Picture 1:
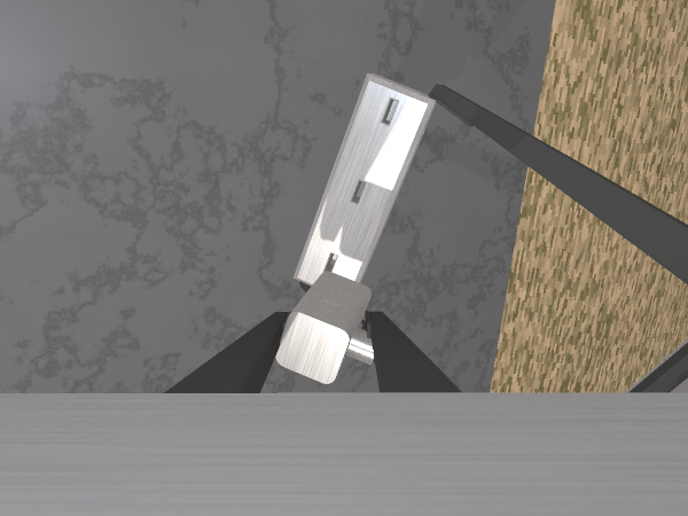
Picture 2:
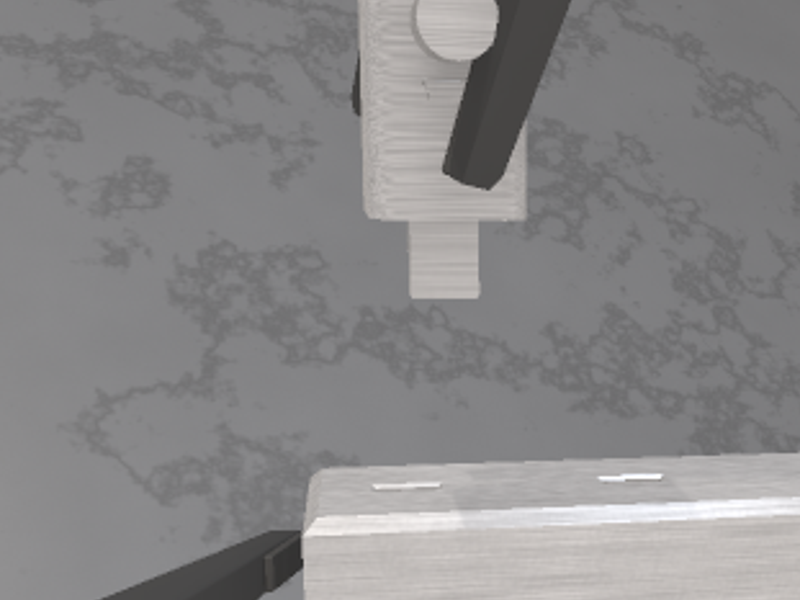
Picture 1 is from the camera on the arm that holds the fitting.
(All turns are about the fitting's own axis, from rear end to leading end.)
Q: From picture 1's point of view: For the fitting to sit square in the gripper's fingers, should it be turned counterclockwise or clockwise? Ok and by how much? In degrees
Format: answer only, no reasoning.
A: counterclockwise, 19 degrees

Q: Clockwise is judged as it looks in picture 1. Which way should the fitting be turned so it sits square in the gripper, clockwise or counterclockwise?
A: counterclockwise

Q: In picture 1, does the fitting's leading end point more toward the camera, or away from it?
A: away
